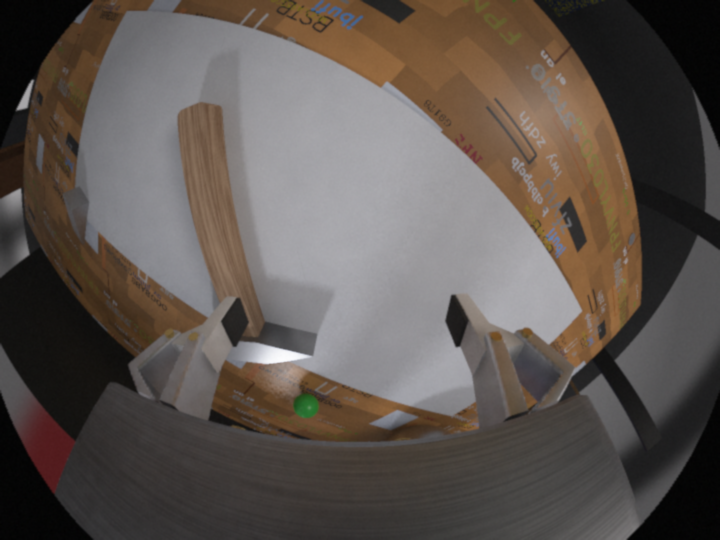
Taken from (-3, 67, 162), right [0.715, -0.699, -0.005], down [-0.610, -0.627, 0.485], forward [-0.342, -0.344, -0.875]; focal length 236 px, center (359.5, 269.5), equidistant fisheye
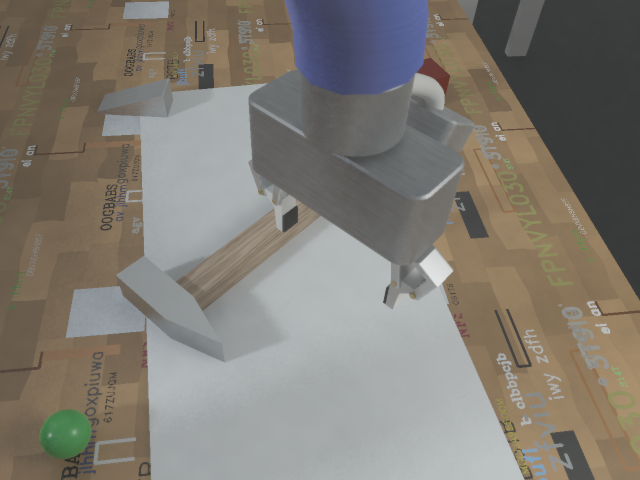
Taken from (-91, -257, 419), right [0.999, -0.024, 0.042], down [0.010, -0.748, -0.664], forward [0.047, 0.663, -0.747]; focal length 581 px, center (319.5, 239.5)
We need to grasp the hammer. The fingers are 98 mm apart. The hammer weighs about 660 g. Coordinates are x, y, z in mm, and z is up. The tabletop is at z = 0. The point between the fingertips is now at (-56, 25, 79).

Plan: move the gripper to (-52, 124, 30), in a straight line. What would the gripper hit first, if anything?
Nothing

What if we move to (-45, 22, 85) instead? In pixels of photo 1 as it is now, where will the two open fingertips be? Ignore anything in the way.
(254, 308) and (473, 304)

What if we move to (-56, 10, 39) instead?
(288, 285) and (441, 282)
